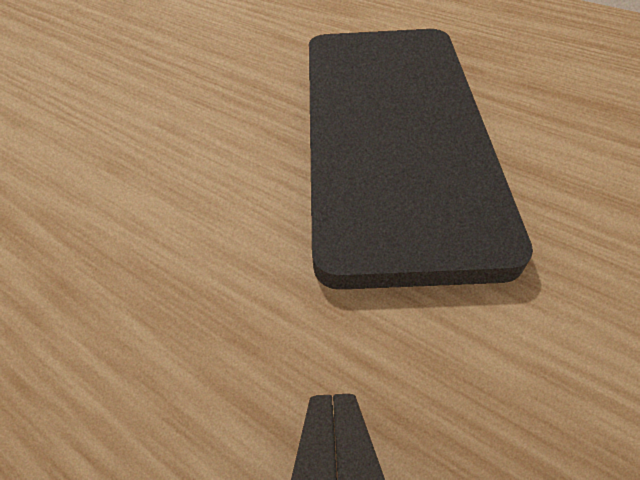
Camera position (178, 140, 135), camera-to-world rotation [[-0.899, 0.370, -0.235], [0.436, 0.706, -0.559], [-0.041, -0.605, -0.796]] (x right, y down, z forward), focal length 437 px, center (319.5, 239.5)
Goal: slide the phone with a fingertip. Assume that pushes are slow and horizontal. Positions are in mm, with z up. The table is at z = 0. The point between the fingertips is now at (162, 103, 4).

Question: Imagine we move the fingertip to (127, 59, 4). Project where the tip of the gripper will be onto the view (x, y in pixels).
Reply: (364, 249)

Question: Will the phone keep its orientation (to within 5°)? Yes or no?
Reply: Yes
